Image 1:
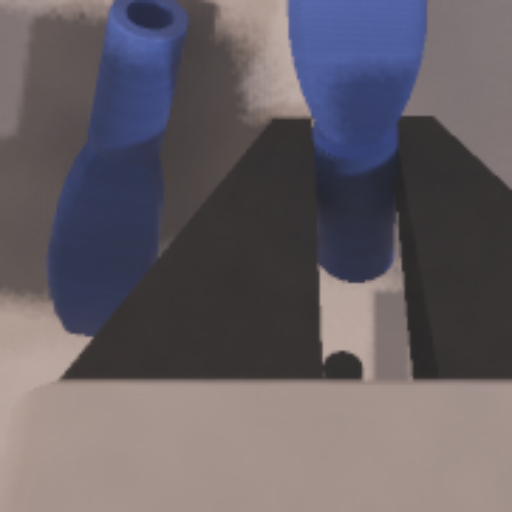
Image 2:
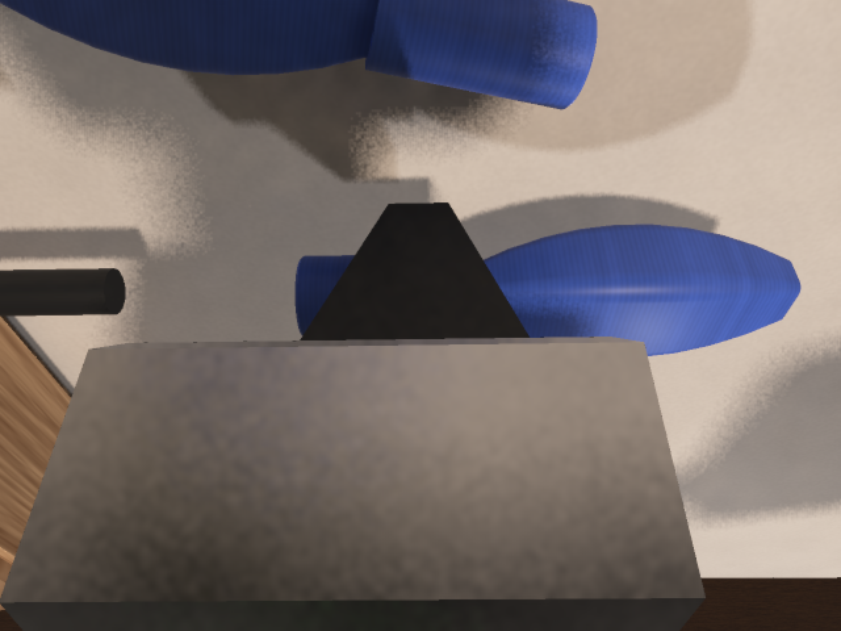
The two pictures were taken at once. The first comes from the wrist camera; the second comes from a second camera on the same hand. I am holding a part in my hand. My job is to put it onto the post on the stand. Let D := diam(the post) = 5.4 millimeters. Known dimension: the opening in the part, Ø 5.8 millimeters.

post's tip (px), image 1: x=342, y=368
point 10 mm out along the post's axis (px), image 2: x=201, y=290
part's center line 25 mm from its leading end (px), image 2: x=517, y=294
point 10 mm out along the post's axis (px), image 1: x=342, y=316
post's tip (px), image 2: x=115, y=291
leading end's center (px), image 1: x=354, y=253
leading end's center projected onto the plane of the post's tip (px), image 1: x=354, y=368
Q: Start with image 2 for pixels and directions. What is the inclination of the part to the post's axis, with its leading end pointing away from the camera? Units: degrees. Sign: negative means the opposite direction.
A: 0
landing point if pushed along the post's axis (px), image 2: x=120, y=300
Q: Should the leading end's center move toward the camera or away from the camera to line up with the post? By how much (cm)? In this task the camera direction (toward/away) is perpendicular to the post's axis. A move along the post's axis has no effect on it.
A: 0.12 cm toward
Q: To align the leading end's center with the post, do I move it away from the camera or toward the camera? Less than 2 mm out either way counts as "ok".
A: ok
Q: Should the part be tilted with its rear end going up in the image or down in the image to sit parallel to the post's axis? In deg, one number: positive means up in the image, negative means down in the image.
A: 0
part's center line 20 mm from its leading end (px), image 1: x=355, y=129
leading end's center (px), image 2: x=302, y=297
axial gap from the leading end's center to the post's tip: 2.15 cm
